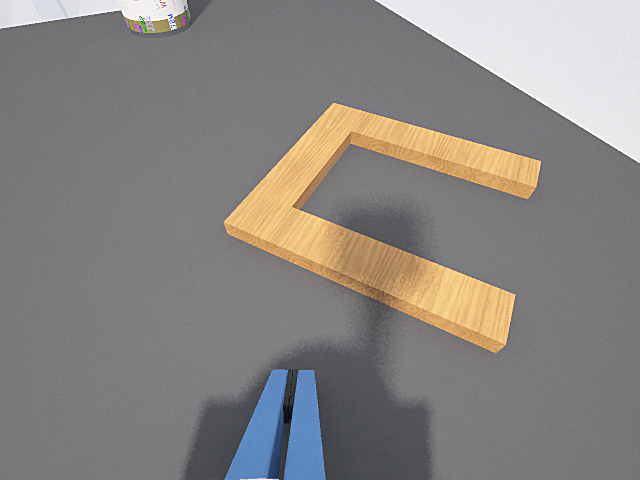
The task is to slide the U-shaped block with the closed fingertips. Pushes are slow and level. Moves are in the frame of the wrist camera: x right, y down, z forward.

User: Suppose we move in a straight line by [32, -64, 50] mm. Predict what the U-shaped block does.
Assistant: It slides along with almost no turn.
